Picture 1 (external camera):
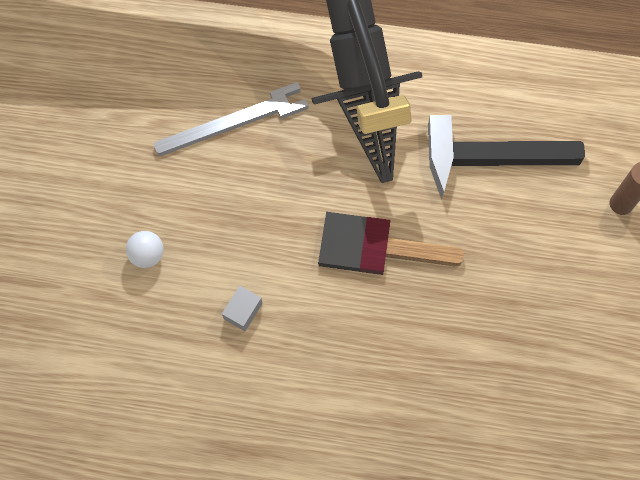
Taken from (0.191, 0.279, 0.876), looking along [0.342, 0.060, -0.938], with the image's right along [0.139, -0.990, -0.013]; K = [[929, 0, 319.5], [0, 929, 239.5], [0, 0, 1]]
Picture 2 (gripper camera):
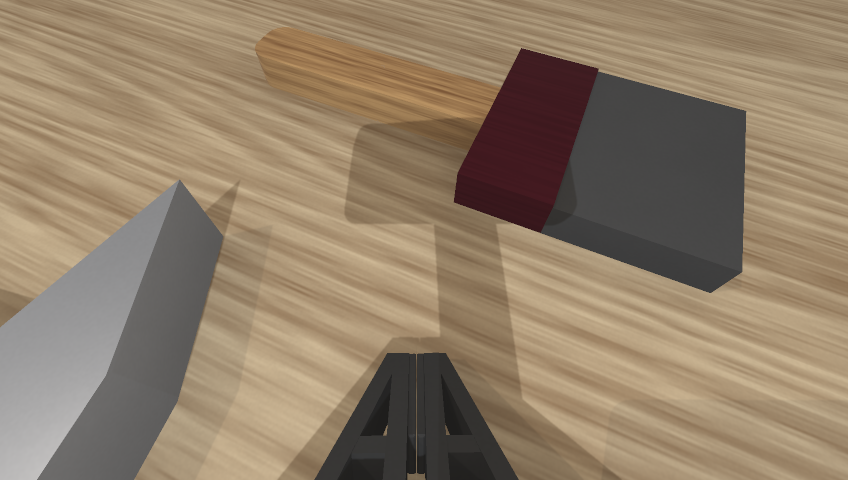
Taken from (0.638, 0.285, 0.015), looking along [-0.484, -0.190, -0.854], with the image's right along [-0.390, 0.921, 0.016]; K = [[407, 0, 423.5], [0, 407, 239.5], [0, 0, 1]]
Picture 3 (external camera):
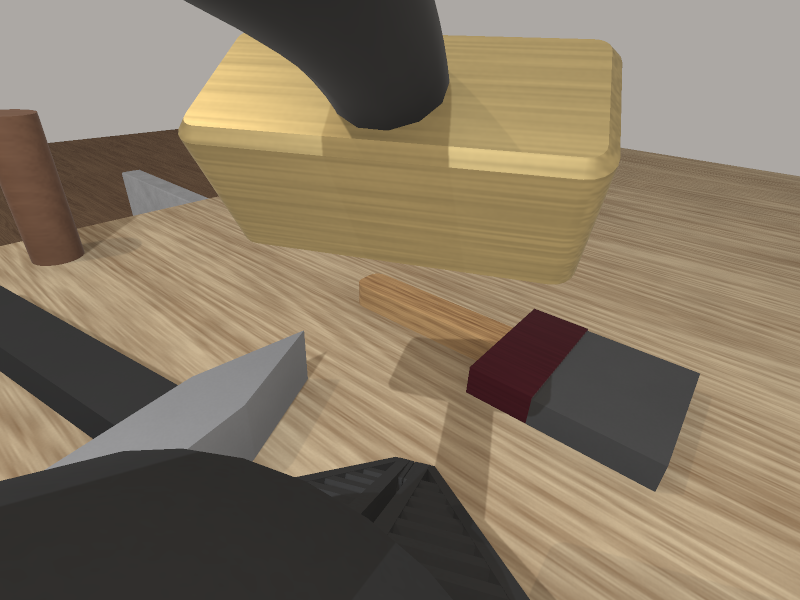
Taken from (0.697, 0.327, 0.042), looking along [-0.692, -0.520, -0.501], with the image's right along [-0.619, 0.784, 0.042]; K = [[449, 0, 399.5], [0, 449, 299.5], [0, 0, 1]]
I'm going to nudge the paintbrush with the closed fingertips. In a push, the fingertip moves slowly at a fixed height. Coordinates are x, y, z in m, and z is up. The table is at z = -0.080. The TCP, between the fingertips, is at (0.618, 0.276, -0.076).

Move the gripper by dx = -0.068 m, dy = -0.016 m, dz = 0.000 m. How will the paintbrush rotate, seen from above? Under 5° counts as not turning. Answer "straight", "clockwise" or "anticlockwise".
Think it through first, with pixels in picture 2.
The push goes from (416, 369) to (456, 141).
In picture 2, it goes mostly up.
The center of mass is at (522, 130). Projected to the push's height, it's at (521, 134).
The push's line passes left of the center of mass.
Pushing up, left of the center of mass, turns it clockwise.
Answer: clockwise
